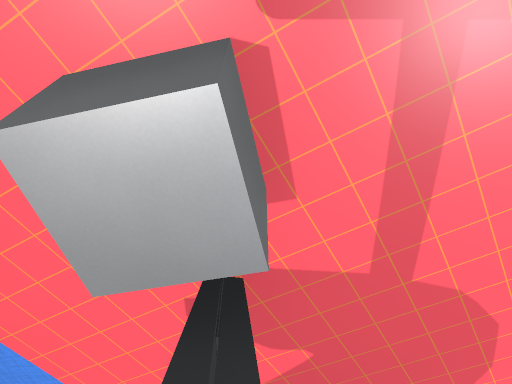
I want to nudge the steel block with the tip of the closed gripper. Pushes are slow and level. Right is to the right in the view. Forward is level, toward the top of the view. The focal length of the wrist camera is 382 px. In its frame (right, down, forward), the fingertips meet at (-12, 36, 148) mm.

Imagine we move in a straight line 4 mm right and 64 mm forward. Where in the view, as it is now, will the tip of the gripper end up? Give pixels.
(226, 135)

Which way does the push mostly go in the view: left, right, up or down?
up

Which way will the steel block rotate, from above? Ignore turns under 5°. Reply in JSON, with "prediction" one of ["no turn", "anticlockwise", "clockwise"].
{"prediction": "anticlockwise"}

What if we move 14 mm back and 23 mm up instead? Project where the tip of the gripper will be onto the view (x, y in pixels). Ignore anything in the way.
(221, 361)

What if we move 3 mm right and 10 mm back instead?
(233, 302)

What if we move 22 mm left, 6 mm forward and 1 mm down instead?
(166, 272)
